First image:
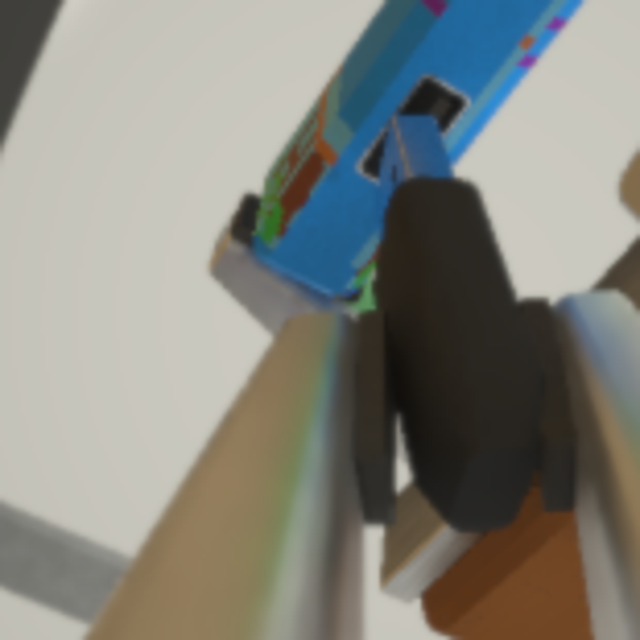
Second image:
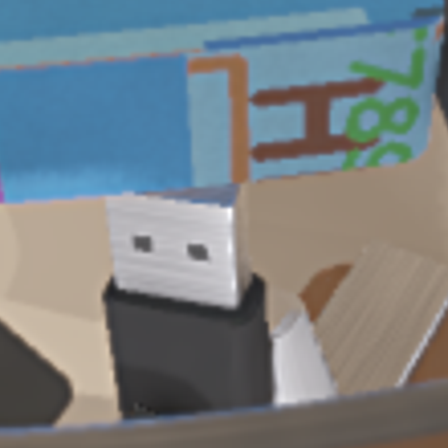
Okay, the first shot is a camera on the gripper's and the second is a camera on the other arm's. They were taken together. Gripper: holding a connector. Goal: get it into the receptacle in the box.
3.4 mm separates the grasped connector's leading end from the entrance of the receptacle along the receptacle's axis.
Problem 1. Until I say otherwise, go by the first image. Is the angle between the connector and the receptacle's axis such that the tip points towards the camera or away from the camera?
Towards
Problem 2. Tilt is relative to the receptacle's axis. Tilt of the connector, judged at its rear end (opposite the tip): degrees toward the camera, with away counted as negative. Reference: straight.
-7°
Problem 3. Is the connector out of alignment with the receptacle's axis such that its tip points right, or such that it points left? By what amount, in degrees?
8° left
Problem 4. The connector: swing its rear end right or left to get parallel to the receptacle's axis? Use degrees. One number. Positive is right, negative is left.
-8
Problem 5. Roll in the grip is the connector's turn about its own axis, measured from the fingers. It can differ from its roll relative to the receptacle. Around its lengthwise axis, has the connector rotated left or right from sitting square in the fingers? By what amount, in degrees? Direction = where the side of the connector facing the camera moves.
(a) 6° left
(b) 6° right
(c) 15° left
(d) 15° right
d
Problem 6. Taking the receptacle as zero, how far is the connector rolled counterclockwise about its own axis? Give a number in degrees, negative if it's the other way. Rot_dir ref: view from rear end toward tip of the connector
24
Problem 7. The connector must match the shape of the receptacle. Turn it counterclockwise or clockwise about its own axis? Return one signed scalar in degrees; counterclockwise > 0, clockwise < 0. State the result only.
-24
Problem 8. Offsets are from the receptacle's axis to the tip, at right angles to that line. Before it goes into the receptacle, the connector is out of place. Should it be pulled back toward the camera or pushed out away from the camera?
Pulled back
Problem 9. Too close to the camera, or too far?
Too far.
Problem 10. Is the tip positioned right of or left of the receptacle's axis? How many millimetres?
1.0 mm left
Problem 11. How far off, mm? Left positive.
1.0 mm
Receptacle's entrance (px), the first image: [412, 135]
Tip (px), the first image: [403, 164]
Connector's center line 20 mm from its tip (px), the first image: [440, 299]
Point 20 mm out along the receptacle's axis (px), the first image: [416, 243]
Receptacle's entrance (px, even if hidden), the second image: [151, 156]
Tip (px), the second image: [174, 182]
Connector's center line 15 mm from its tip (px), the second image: [185, 309]
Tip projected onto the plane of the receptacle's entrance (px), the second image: [172, 154]
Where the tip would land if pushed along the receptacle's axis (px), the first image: [402, 148]
